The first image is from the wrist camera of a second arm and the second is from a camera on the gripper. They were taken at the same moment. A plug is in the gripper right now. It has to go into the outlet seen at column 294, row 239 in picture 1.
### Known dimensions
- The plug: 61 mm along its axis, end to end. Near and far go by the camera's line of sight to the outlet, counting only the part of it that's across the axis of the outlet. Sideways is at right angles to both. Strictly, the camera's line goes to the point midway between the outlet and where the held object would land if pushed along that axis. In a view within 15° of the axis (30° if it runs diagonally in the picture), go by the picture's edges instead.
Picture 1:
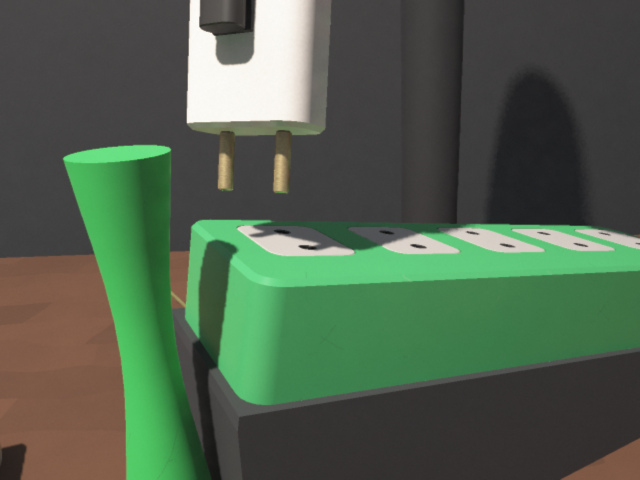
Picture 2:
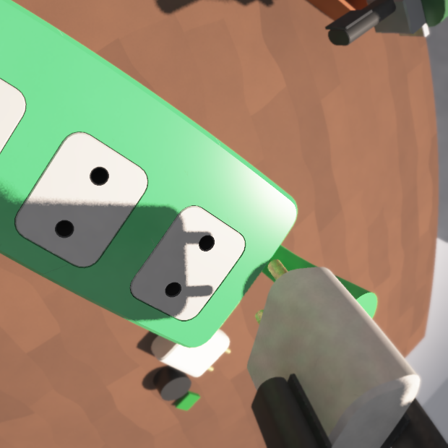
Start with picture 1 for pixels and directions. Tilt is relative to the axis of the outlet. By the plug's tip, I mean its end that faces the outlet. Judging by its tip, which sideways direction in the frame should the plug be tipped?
Left
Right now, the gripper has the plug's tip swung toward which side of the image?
Right
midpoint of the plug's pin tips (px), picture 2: [267, 290]
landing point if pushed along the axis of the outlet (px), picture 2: [244, 269]
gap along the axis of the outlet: 16.2 mm
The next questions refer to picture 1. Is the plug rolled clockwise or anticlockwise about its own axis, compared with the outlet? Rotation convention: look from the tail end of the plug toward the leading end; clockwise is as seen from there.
anticlockwise
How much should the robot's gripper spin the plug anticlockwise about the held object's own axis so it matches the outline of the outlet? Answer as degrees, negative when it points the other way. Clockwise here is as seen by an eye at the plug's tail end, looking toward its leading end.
-33
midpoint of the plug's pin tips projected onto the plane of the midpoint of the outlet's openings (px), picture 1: [247, 247]
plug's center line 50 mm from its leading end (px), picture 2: [339, 409]
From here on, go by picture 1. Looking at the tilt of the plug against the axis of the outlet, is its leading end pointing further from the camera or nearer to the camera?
nearer
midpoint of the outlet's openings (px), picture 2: [190, 266]
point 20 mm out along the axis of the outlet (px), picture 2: [213, 294]
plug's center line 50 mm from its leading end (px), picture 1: [259, 8]
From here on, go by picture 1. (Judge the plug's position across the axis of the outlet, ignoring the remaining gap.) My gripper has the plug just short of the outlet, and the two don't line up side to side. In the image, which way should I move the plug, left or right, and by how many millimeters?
Right, 13.9 mm
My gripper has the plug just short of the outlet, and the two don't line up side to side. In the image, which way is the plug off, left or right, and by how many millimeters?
Left, 13.9 mm
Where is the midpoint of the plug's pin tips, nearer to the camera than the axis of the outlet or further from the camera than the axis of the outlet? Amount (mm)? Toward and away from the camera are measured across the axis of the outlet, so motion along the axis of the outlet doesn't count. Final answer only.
nearer, 15.9 mm
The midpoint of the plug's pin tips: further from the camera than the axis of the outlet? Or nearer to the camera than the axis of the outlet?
nearer
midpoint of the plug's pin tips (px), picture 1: [252, 191]
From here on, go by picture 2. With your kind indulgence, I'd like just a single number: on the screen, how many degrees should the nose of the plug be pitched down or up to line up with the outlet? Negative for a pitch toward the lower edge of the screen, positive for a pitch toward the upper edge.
-10°
